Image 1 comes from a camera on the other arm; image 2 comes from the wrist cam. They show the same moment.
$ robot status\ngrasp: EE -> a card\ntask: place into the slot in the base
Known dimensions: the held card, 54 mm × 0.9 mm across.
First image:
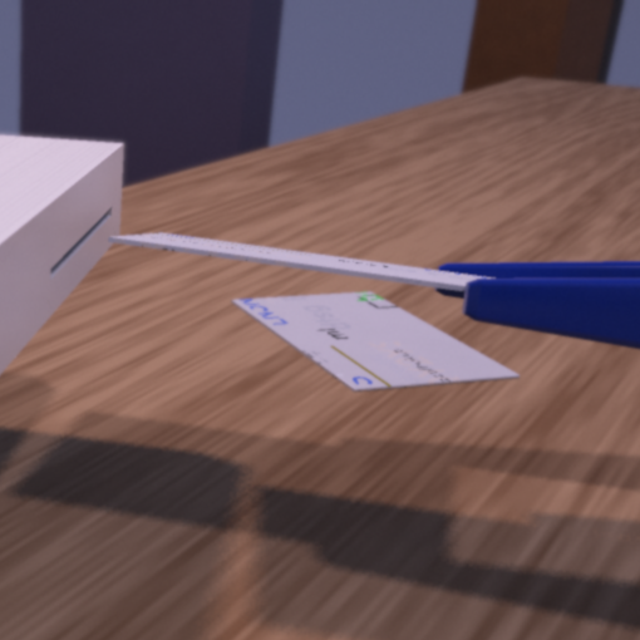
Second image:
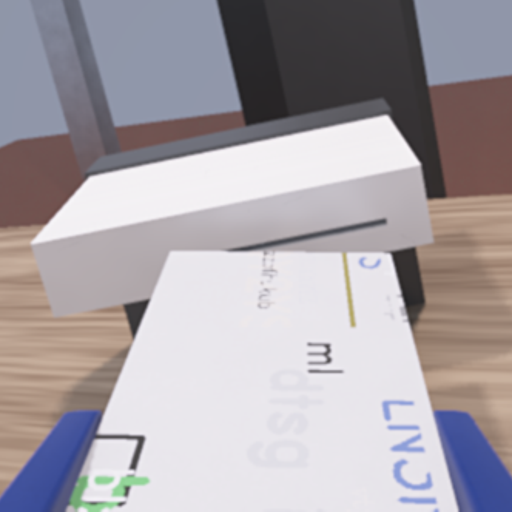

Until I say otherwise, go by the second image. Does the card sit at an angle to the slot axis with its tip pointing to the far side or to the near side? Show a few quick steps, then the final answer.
Tip at (280, 253)
50 mm back along its center line: (271, 374)
If it were straight, that would be at (278, 363)
The difference has a component of 11.8 px to the far side
At about 4.97 px/mm, that's 11.8 / 4.97 = 2.4 mm
Its tail end leans asin(2.4 / 50) = 3° that way, so its tip points to the near side
=> Near side
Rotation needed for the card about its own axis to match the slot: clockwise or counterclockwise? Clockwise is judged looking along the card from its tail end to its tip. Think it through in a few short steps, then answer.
Across its tip, its midline runs from (176, 252) to (384, 254)
Matched to the slot, that would run from (179, 272) to (382, 234)
So it's rolled about 12° clockwise
=> Counterclockwise
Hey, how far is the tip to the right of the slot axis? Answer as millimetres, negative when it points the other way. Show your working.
Tip at (280, 253), slot at (283, 242)
Gap along the axis ≈ 11.0 mm
Pushed straight in, it lands at (280, 237)
Its miss has a component of 3.3 px left
Scale that way ≈ 3.82 px/mm
Offset = 3.3 / 3.82 = 0.9 mm
=> -0.9
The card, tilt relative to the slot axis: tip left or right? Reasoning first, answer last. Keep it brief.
Tip at (280, 253)
50 mm back along its center line: (271, 374)
If it were straight, that would be at (278, 363)
The difference has a component of 7.3 px left
At about 5.56 px/mm, that's 7.3 / 5.56 = 1.3 mm
Its tail end leans asin(1.3 / 50) = 1° that way, so its tip points right
=> Right
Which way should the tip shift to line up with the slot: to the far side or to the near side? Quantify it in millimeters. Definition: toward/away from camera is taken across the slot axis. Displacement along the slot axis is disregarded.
Far side, 1.4 mm
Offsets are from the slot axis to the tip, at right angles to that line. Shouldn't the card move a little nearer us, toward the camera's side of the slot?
No
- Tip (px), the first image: (136, 236)
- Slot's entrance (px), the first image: (84, 239)
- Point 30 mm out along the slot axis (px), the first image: (230, 252)
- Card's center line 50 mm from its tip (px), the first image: (388, 271)
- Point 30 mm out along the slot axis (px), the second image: (283, 293)
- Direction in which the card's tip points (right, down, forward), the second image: [0.02, -0.29, 0.96]
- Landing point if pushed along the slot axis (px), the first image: (84, 232)
